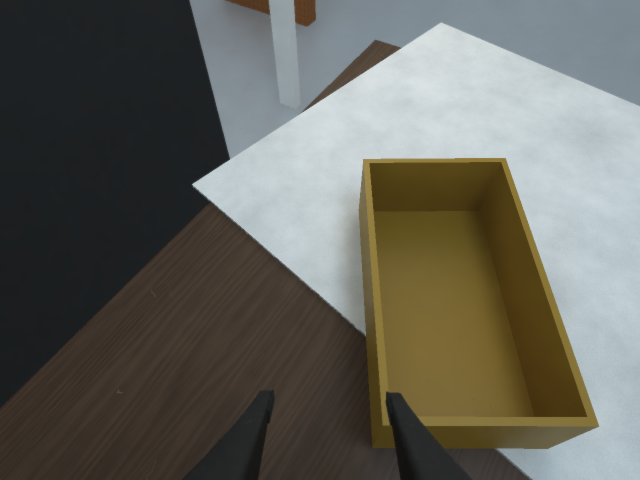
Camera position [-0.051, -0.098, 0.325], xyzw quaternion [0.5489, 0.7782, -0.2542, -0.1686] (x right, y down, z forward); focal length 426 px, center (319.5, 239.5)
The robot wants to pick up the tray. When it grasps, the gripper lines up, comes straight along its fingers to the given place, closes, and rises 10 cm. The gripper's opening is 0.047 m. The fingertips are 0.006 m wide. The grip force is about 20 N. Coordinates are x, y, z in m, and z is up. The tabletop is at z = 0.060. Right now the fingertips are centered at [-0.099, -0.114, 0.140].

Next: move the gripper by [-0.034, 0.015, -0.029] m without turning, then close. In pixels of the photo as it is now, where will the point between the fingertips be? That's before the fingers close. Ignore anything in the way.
[378, 358]

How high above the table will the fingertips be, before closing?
0.052 m

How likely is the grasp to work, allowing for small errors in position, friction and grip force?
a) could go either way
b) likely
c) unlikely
b
